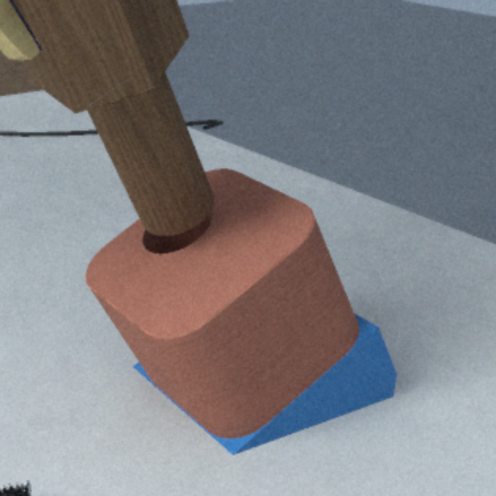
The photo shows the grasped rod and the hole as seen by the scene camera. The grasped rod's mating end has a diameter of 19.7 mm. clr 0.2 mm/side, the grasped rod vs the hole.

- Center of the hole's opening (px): [176, 227]
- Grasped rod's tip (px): [177, 208]
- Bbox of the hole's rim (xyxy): [142, 201, 212, 253]
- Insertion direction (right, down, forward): [0.38, 0.65, 0.66]
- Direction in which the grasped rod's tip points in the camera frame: [0.29, 0.61, 0.73]
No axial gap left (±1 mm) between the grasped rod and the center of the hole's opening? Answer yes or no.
No
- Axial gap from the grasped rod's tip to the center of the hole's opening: 7 mm
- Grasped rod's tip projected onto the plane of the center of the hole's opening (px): [188, 229]
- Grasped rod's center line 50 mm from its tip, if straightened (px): [84, 33]
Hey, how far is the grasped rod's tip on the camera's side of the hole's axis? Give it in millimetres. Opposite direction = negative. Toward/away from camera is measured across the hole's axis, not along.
3
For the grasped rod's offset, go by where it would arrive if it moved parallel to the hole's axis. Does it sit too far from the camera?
No.
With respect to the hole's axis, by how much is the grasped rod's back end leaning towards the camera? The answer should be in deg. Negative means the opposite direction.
6
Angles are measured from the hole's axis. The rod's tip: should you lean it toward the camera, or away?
toward
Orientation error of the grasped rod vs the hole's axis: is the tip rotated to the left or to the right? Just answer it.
Left
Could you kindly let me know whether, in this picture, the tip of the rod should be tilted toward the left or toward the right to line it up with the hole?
The tip should be tilted toward the right.
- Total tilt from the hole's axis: 7°
